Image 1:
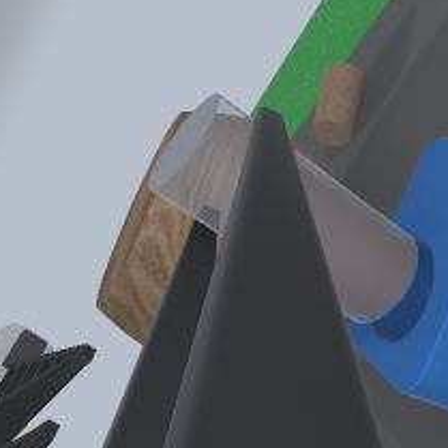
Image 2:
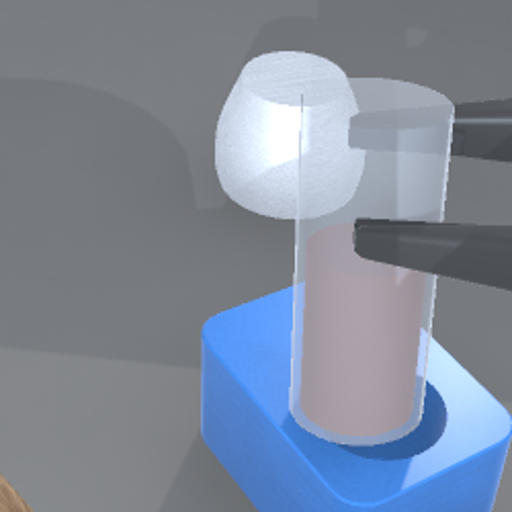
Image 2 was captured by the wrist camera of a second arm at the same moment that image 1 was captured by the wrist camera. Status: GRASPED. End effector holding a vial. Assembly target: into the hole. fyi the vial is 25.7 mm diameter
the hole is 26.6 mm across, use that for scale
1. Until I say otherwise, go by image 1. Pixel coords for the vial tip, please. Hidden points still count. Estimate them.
(382, 278)

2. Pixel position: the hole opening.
(401, 290)

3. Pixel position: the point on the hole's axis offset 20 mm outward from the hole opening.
(330, 261)

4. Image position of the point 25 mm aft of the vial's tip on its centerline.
(309, 227)

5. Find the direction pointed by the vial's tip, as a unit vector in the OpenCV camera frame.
[0.75, 0.56, 0.36]

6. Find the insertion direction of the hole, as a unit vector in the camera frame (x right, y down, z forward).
[0.87, 0.40, 0.28]

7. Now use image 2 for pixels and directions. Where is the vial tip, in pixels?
(356, 410)

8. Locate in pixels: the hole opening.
(380, 409)

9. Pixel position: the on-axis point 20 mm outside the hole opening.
(392, 335)

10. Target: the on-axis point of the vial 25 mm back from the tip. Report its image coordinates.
(364, 297)

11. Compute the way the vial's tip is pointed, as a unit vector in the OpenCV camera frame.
[-0.07, 0.86, 0.51]

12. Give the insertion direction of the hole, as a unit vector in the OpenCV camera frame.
[-0.11, 0.73, 0.68]

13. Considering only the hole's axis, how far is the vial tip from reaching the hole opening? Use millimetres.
2.6 mm

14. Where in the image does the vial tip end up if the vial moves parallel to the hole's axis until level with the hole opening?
(354, 420)

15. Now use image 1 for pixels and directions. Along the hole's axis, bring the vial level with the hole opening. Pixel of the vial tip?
(391, 282)

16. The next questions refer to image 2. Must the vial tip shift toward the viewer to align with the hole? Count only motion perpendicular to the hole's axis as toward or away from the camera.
No

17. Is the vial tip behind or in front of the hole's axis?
In front

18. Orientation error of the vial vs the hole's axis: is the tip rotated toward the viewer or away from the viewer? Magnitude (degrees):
11.9 deg toward

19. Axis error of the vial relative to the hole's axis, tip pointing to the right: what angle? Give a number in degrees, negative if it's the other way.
3.2

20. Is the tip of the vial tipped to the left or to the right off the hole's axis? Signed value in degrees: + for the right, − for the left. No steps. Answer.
3.2

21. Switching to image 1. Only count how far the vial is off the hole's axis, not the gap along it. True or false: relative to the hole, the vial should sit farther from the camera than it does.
False

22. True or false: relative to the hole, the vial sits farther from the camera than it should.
True

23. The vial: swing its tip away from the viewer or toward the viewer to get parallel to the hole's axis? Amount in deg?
6.6 deg toward

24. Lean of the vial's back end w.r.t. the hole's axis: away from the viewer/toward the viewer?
Toward
